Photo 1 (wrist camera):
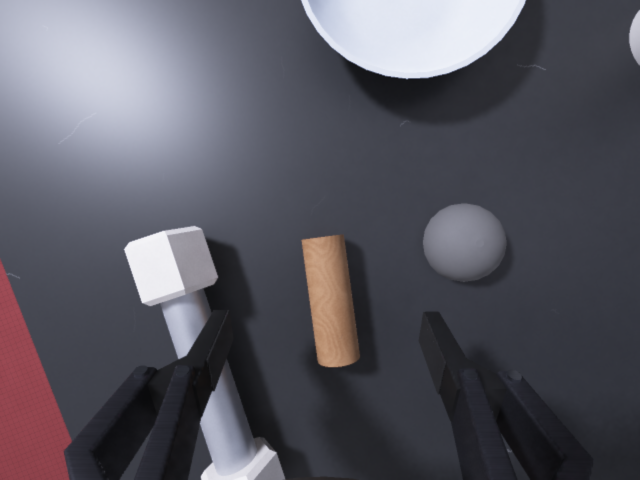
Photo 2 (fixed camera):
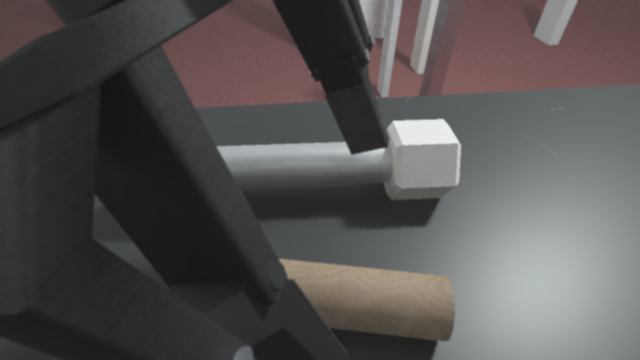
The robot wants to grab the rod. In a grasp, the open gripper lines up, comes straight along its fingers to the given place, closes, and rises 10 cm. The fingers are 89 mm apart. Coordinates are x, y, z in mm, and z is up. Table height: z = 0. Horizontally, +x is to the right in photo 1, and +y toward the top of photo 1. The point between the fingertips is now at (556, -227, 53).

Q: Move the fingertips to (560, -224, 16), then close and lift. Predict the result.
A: It's held firmly, and lifts cleanly.

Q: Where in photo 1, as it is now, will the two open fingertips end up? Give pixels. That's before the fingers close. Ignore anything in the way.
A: (254, 301) and (408, 302)

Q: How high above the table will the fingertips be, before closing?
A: 16 mm
